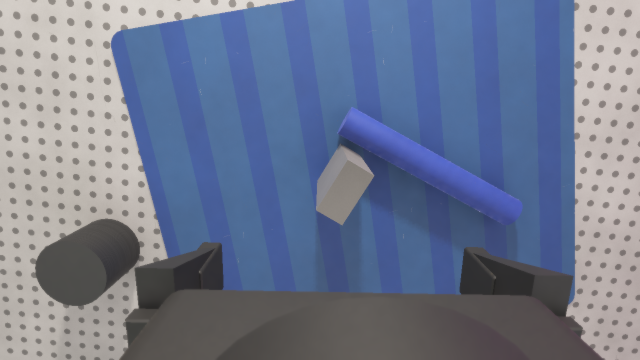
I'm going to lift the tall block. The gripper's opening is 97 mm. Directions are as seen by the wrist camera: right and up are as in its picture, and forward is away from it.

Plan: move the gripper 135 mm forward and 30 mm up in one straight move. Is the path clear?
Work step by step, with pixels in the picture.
Path of the gripper's tip: [342, 267] to [331, 187]
Height above the table: 172 mm to 33 mm
After 131 mm, the body of the gripper hits the tall block at [326, 193].
Answer: No
